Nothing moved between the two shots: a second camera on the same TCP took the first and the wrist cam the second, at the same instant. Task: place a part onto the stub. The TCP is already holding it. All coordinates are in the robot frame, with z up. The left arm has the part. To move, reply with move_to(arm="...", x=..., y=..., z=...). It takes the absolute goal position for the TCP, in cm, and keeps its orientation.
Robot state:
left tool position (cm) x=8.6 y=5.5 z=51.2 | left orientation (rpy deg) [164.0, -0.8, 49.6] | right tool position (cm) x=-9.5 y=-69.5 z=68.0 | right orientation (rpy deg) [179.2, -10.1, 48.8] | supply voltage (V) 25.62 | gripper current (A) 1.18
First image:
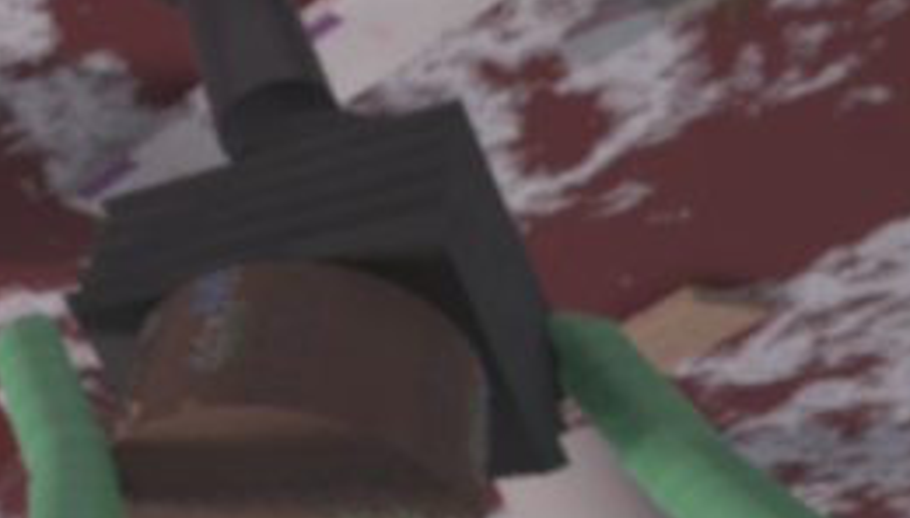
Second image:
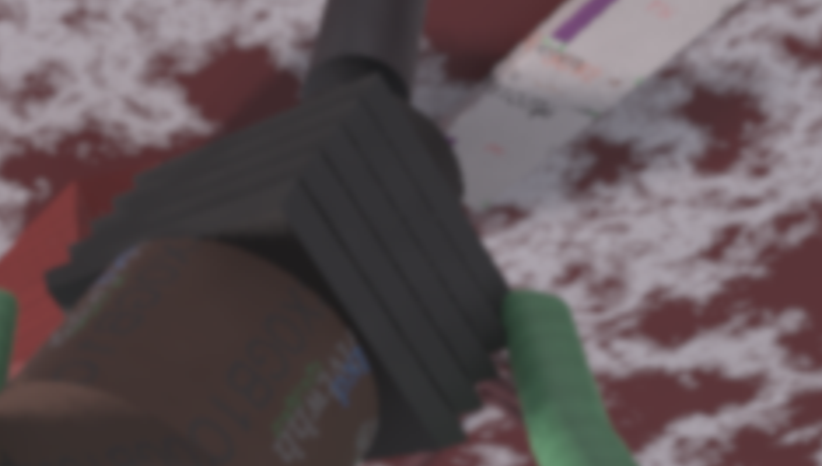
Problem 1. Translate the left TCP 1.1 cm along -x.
move_to(arm="left", x=7.5, y=5.5, z=51.2)
